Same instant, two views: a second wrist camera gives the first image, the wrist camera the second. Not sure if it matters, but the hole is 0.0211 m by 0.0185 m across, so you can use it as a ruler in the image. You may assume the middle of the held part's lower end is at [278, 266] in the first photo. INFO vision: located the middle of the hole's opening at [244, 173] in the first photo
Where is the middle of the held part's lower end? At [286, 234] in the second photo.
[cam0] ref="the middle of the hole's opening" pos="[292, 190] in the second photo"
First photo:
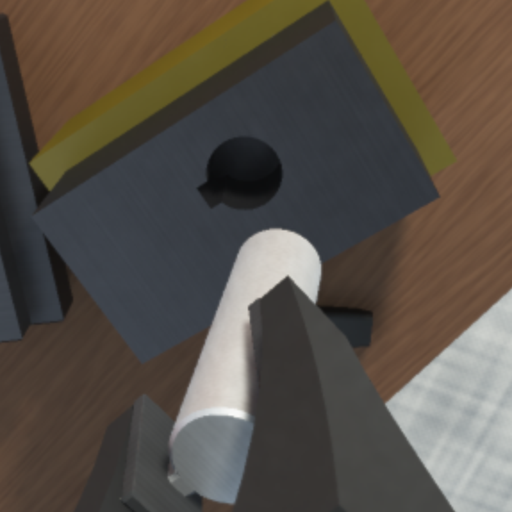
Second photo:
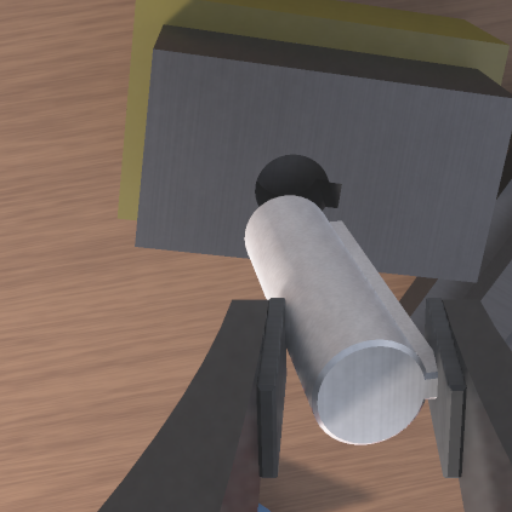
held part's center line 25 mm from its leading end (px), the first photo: [260, 332]
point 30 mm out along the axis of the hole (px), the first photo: [238, 215]
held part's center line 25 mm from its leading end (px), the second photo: [315, 289]
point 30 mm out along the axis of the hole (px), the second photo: [302, 233]
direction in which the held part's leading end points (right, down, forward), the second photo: [-0.23, -0.36, 0.90]
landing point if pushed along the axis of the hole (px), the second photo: [272, 159]
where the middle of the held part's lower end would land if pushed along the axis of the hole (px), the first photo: [280, 185]
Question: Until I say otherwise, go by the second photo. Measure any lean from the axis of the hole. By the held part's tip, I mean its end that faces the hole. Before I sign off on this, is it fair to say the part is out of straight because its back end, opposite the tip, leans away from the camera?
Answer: Yes
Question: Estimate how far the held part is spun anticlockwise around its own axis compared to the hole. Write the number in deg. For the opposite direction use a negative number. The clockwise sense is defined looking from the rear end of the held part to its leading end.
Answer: 9
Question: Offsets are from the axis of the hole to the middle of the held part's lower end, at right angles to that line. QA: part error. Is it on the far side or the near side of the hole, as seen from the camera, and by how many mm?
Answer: Near side, 9 mm
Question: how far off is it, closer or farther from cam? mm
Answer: closer, 9 mm
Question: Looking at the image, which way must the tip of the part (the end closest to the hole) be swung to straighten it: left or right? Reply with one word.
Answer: right
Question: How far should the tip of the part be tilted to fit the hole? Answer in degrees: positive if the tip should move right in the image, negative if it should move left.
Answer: +7°
